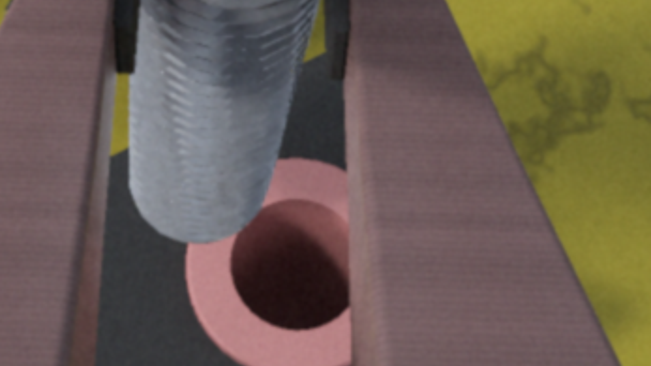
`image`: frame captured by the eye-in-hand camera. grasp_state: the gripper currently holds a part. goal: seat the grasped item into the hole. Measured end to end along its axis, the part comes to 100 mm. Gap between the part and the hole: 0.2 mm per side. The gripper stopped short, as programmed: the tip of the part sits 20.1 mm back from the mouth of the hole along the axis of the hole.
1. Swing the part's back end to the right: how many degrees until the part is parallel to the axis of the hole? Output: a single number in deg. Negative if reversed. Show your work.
Bottom at (198, 177)
30 mm back along its center line: (210, 88)
If it were straight, that would be at (195, 86)
The difference has a component of 15.2 px to the right
At about 10.49 px/mm, that's 15.2 / 10.49 = 1.4 mm
Its back end leans asin(1.4 / 30) = 3° that way, so its bottom points to the left
Final answer: -3

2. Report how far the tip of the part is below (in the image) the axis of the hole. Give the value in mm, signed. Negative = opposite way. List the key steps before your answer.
Bottom at (198, 177), hole at (296, 263)
Gap along the axis ≈ 20.1 mm
Pushed straight in, it lands at (200, 224)
Its miss has a component of 38.9 px toward the top of the picture
Scale that way ≈ 7.98 px/mm
Offset = 38.9 / 7.98 = 4.9 mm
Final answer: -4.9

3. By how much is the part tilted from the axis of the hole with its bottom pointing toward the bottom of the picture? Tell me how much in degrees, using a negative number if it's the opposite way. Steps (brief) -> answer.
Bottom at (198, 177)
30 mm back along its center line: (210, 88)
If it were straight, that would be at (195, 86)
The difference has a component of 1.0 px toward the bottom of the picture
At about 9.89 px/mm, that's 1.0 / 9.89 = 0.1 mm
Its back end leans asin(0.1 / 30) = 0° that way
Final answer: 0

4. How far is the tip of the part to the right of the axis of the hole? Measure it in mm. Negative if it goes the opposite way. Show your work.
Bottom at (198, 177), hole at (296, 263)
Gap along the axis ≈ 20.1 mm
Pushed straight in, it lands at (200, 224)
Its miss has a component of 96.3 px to the left
Scale that way ≈ 8.12 px/mm
Offset = 96.3 / 8.12 = 11.9 mm
Final answer: -11.9

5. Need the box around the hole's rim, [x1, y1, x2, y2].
[230, 199, 363, 330]

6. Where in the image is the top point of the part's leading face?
(198, 117)

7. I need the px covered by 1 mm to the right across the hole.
8.2

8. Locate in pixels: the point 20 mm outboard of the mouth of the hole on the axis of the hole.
(305, 220)

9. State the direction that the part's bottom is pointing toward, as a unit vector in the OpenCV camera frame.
[-0.05, 0.40, 0.91]

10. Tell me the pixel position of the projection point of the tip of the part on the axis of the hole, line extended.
(305, 220)

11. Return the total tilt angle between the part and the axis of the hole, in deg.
3 degrees
